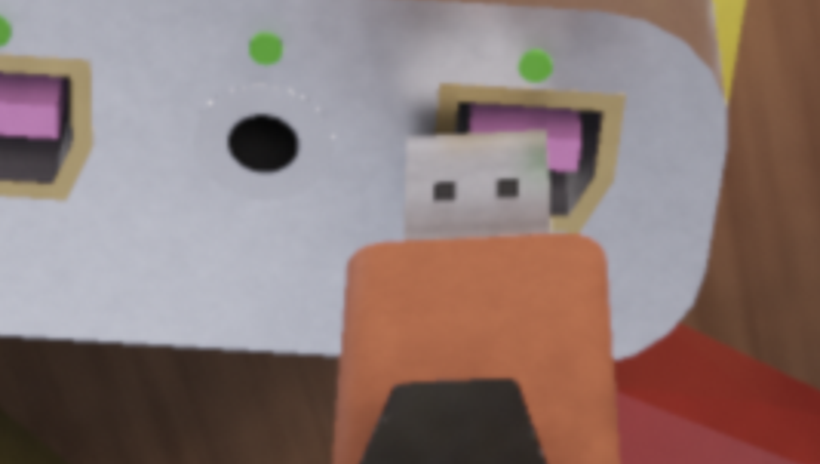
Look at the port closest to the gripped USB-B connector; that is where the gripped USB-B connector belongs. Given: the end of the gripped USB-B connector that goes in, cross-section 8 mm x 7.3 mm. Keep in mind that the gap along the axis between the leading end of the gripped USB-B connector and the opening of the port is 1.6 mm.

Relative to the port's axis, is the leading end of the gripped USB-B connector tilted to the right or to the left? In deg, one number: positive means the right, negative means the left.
0

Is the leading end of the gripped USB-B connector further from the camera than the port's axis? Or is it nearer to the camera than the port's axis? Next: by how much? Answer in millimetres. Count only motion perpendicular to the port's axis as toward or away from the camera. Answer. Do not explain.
Further, 0.5 mm

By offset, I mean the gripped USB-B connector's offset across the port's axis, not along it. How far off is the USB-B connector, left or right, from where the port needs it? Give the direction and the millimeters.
2.6 mm left

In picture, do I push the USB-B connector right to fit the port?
Yes

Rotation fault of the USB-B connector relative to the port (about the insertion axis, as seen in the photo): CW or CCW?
CCW

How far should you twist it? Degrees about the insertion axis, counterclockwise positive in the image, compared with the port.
-8
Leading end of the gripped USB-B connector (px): (480, 183)
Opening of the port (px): (524, 160)
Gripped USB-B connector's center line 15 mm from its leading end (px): (480, 346)
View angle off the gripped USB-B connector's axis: 36°
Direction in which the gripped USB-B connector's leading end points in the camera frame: [0.01, -0.65, 0.76]
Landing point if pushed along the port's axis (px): (480, 167)
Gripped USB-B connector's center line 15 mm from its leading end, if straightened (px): (480, 346)
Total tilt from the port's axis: 0°
